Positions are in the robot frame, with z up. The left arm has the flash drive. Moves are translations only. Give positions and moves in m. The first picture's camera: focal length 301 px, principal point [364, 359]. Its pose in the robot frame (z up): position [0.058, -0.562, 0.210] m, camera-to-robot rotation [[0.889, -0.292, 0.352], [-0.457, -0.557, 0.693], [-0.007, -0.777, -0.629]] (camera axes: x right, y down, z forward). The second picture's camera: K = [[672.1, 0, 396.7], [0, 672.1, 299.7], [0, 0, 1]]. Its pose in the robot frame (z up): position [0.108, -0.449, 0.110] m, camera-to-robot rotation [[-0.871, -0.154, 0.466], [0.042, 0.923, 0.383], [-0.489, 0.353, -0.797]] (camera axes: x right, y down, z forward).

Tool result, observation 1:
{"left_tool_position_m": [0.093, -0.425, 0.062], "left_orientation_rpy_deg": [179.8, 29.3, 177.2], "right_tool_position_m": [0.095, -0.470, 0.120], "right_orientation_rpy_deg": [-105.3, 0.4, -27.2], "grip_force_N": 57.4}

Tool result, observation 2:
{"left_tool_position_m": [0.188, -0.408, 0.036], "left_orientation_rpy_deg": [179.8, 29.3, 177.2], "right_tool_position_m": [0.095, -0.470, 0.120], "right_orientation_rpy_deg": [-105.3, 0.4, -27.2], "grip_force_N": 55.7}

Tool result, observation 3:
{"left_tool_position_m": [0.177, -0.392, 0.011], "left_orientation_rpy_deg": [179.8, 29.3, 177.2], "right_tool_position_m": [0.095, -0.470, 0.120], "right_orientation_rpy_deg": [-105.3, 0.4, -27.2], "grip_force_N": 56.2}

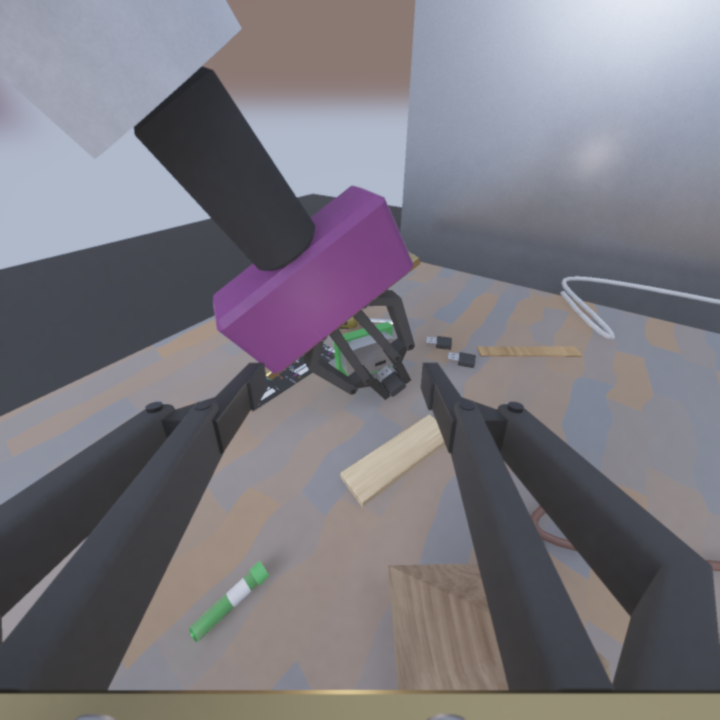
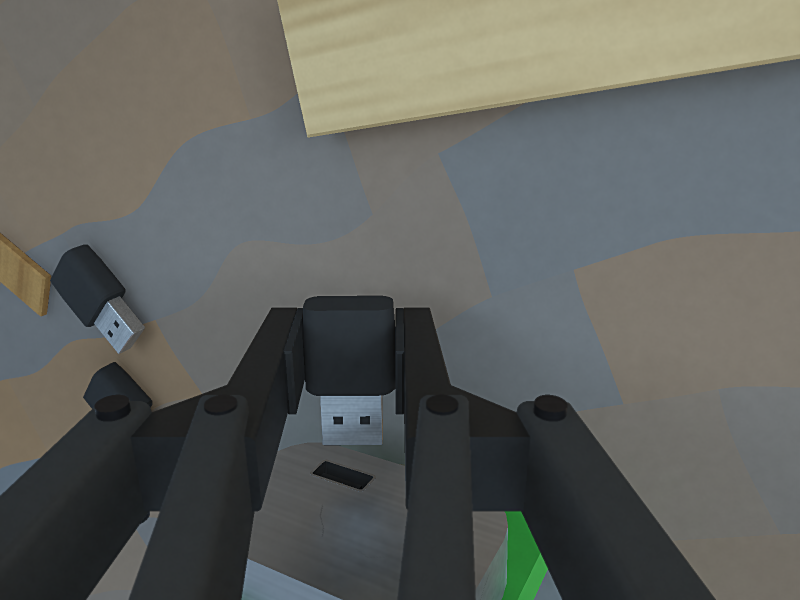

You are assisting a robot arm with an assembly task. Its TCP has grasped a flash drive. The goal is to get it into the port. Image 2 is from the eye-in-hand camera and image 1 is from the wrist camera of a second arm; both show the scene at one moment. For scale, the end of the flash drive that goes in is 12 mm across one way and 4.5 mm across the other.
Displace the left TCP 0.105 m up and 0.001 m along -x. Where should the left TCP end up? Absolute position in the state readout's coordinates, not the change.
[0.176, -0.392, 0.116]
